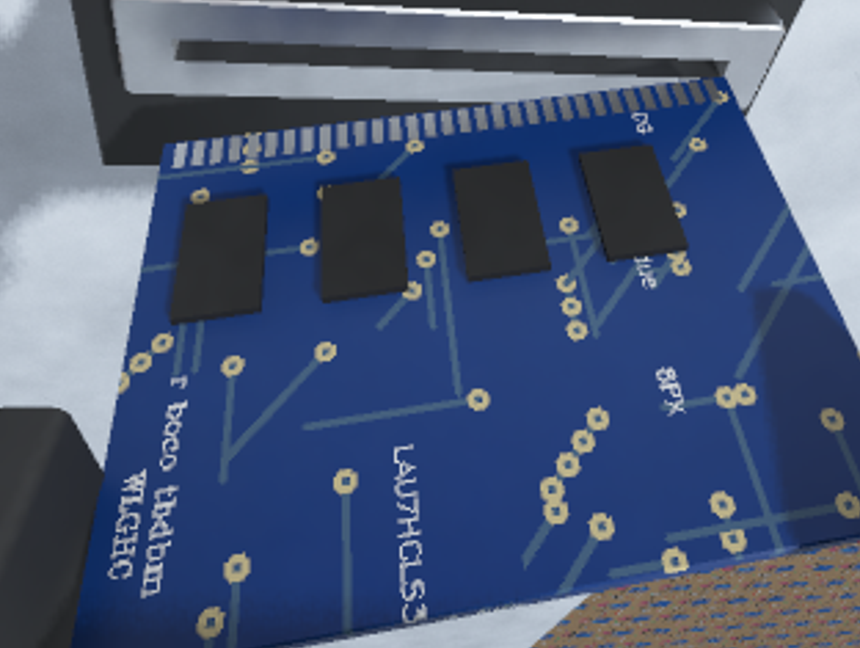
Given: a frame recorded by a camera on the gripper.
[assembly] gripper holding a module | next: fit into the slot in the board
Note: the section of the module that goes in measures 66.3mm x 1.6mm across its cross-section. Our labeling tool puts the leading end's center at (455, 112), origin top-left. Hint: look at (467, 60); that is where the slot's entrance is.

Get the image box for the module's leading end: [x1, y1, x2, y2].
[175, 76, 714, 150]

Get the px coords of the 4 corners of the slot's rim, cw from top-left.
(172, 39), (730, 60), (721, 79), (174, 60)

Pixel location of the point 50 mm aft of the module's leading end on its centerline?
(527, 595)

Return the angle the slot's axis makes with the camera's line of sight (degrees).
44.5°

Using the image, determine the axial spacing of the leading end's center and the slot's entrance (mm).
6.2 mm

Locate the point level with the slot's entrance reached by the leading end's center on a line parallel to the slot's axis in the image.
(451, 75)

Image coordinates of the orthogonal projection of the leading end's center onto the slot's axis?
(472, 97)

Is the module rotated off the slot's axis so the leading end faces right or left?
Left

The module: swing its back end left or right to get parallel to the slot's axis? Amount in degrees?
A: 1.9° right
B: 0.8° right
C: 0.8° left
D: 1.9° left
D

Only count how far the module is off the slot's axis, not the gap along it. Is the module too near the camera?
No

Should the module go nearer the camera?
Yes

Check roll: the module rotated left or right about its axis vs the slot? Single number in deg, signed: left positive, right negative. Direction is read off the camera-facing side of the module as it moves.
+10.1
